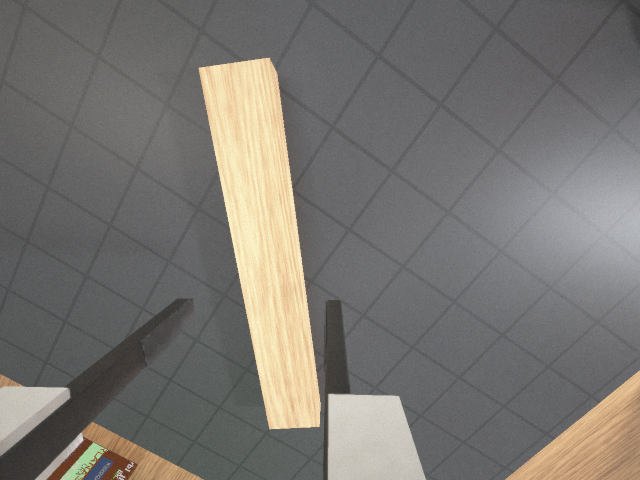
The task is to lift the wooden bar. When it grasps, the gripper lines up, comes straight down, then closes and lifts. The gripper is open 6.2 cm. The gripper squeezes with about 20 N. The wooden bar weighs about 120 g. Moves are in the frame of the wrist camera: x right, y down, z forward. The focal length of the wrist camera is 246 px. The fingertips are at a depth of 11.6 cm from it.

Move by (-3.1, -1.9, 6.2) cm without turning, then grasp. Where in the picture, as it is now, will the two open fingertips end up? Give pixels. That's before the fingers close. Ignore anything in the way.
(195, 258) and (280, 259)

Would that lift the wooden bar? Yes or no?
No
